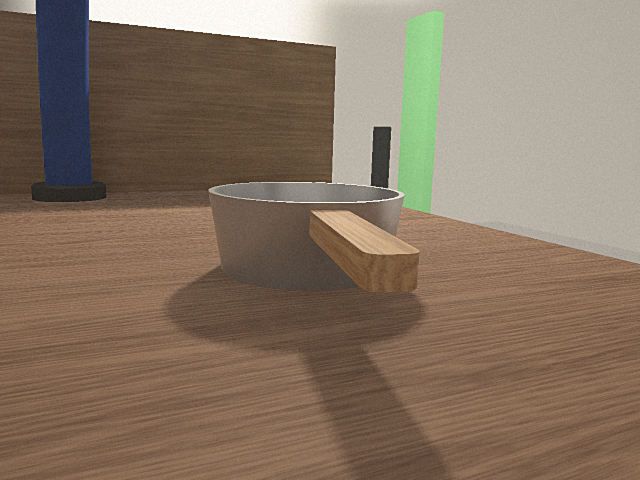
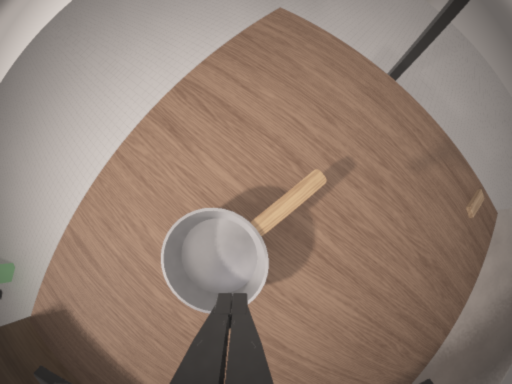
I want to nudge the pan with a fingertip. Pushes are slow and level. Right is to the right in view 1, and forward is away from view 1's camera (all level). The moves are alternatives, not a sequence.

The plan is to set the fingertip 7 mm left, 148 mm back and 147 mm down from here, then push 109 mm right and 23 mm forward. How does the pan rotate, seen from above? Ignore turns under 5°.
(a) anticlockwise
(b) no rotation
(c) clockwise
a

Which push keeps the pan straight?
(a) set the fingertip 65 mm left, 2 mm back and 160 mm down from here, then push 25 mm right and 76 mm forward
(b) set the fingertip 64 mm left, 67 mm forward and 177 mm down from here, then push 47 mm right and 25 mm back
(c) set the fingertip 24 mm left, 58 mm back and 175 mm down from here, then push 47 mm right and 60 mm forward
(b)

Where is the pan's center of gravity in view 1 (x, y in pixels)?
[308, 240]

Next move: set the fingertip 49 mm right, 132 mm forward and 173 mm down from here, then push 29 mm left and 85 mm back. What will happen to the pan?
It slides along with almost no turn.

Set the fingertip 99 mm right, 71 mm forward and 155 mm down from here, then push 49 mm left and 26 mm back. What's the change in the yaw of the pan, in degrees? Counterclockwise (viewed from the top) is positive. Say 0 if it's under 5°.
0

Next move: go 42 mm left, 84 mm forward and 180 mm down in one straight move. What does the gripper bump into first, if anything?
The pan

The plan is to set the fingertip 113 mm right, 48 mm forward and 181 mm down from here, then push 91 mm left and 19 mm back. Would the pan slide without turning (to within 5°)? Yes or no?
Yes
